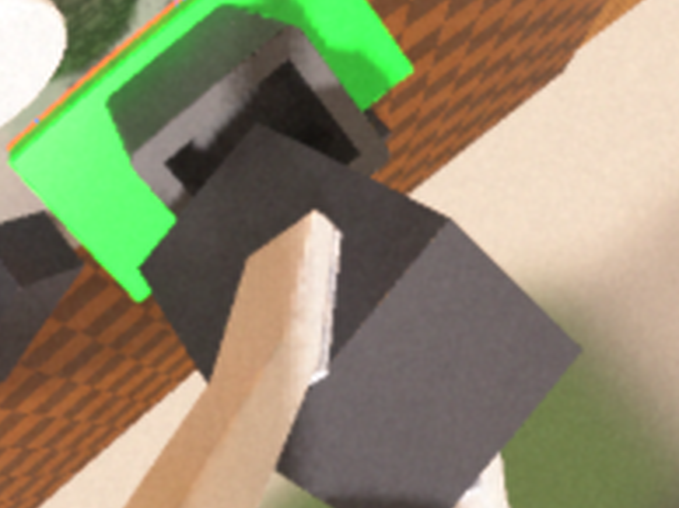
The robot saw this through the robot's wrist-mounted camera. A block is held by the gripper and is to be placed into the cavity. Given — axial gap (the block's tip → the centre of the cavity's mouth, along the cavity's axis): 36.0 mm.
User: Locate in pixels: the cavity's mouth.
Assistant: (264, 158)
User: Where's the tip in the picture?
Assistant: (248, 239)
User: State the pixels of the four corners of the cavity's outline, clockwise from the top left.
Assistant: (162, 163), (289, 58), (361, 154), (242, 254)
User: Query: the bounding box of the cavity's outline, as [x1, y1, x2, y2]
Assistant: [162, 58, 361, 254]
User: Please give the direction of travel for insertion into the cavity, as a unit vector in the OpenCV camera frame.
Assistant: [-0.41, -0.37, 0.83]
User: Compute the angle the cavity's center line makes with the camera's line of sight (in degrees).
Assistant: 19°
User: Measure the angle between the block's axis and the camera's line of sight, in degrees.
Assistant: 22°
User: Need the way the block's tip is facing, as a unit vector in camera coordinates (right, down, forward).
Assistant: [-0.47, -0.32, 0.82]
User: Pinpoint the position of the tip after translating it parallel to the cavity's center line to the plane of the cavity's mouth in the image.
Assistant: (215, 193)
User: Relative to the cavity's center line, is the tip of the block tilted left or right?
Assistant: left
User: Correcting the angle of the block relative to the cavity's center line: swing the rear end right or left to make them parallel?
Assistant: left
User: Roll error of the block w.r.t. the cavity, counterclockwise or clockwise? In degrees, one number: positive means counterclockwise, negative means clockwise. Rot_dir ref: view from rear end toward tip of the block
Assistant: +9
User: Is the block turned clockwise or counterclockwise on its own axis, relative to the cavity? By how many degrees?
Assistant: counterclockwise, 9°
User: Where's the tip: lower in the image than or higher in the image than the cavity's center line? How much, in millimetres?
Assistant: lower, 6.8 mm
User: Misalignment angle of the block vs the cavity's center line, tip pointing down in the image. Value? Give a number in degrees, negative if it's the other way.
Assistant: +2
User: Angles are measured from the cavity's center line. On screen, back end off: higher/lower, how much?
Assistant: Higher, 2°
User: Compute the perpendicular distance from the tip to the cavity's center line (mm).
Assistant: 14.1 mm
